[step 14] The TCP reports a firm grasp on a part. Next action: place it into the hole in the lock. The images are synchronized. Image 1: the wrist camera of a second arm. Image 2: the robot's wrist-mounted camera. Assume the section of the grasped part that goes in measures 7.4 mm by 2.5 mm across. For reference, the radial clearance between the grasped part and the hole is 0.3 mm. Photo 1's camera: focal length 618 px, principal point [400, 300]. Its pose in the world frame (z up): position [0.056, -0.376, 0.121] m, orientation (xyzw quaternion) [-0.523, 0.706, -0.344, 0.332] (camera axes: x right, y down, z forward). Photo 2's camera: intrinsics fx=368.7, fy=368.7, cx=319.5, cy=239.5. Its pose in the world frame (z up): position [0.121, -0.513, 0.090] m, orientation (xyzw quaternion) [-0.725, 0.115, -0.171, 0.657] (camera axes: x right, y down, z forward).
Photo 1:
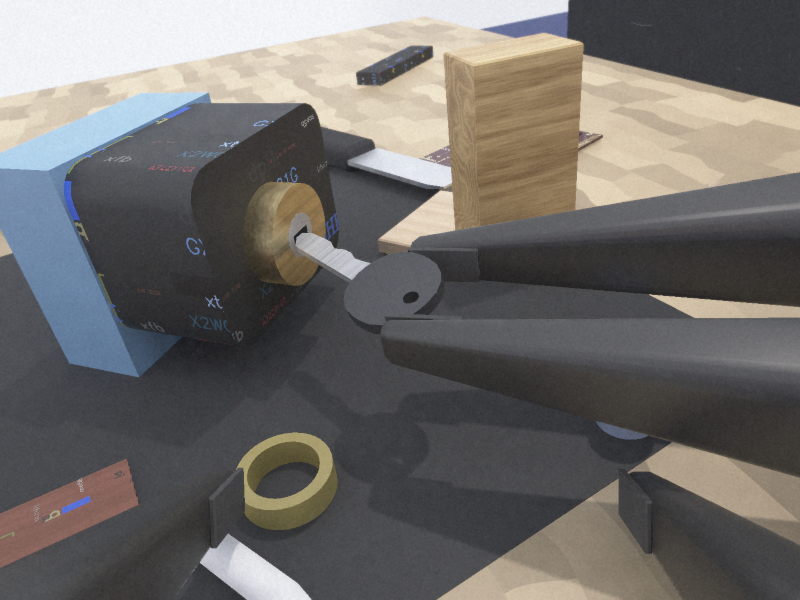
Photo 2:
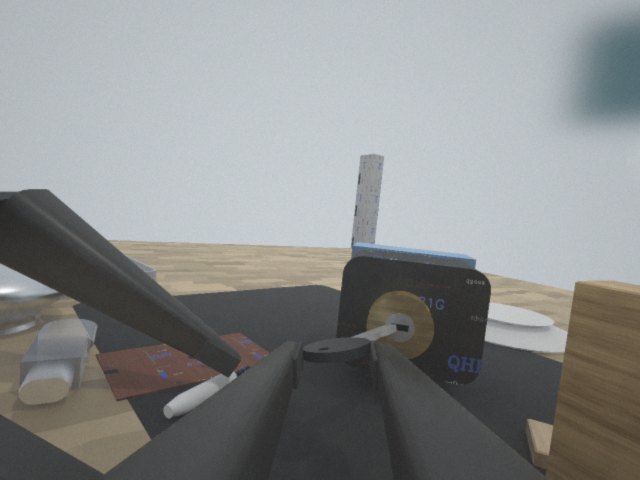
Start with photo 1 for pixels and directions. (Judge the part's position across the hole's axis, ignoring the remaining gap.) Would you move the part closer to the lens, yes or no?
No
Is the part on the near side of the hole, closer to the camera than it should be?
Yes
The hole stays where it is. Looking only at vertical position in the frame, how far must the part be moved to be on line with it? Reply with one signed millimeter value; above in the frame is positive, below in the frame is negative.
+1.0 mm
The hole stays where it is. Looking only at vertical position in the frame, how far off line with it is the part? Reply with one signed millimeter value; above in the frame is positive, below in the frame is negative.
-1.0 mm
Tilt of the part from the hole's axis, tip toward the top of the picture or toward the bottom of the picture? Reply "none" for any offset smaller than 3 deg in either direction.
up
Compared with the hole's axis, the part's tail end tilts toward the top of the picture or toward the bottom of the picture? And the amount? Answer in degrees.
14.8 deg down
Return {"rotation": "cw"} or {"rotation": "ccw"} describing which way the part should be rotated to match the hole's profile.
{"rotation": "cw"}
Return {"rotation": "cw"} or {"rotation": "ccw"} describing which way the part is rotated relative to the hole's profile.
{"rotation": "ccw"}
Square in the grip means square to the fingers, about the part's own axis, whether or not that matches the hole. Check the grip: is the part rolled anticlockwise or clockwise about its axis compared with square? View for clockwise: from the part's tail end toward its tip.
anticlockwise
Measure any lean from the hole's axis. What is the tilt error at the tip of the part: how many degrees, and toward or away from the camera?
25.3° away from the camera
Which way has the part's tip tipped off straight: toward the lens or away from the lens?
Away from the lens, by 25.3°.
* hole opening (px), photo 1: [300, 234]
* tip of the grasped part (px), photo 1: [301, 238]
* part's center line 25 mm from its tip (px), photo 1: [351, 267]
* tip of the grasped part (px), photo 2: [394, 327]
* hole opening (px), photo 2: [399, 327]
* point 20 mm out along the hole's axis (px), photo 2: [400, 341]
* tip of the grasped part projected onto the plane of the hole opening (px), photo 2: [394, 326]
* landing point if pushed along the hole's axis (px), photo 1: [296, 238]
